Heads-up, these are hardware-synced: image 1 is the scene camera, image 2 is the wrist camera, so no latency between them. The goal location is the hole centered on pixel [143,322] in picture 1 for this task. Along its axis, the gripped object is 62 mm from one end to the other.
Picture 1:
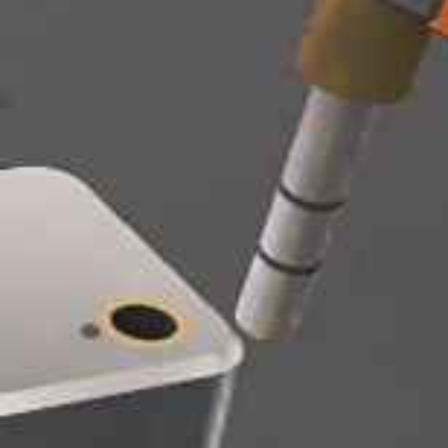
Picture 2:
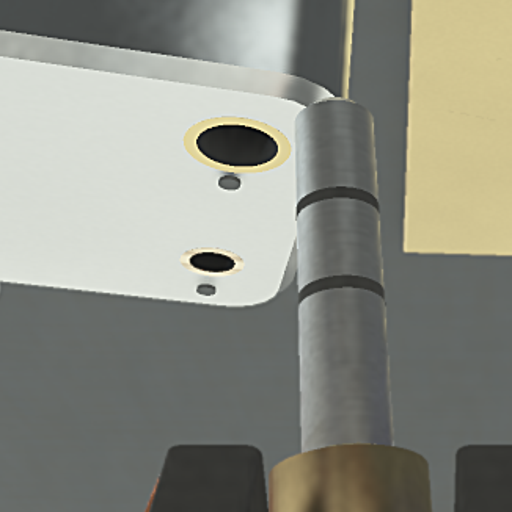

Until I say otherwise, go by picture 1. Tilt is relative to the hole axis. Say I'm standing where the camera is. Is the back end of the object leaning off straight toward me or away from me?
Toward
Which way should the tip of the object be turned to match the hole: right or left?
Right
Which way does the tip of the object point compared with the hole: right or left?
Left
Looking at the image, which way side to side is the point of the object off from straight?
Left
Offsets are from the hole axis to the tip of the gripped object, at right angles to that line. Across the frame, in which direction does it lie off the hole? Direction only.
right
